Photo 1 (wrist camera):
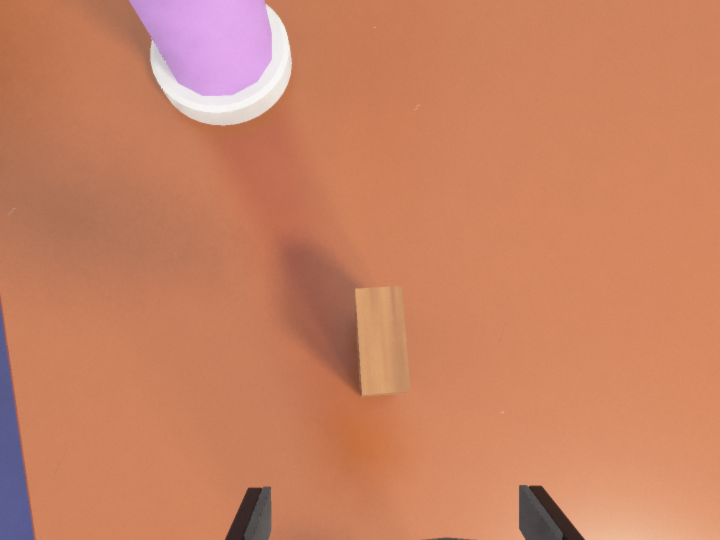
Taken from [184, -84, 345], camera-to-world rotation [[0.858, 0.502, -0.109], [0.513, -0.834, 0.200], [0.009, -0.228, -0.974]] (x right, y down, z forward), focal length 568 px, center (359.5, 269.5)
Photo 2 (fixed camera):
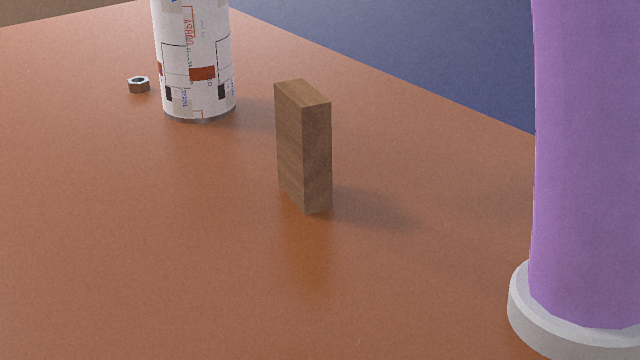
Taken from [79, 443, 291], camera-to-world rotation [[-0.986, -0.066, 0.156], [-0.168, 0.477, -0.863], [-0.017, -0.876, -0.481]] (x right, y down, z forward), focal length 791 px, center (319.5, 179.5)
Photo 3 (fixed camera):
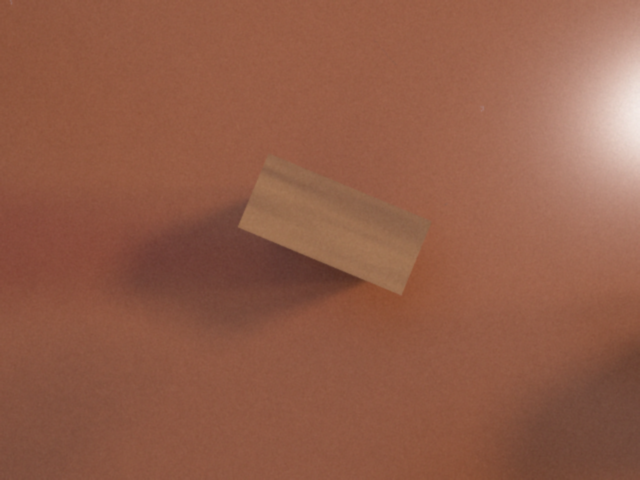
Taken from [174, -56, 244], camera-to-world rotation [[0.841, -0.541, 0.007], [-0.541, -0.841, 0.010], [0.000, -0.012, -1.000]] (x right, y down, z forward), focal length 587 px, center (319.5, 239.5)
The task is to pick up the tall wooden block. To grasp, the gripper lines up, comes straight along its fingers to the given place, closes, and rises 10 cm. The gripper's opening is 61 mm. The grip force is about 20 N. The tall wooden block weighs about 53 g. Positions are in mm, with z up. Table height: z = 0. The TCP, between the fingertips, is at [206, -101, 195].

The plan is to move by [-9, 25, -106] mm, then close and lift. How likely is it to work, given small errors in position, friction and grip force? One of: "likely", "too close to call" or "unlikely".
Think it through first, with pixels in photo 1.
Open fingertips: [319, 401] and [458, 400]
Their height above the table: 89 mm
Way in: clear.
Between the pads: nothing. They close 7 mm short of it.
Answer: unlikely

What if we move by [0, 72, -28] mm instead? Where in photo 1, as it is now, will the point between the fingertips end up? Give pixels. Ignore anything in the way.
[501, 285]

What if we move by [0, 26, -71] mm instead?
[417, 409]
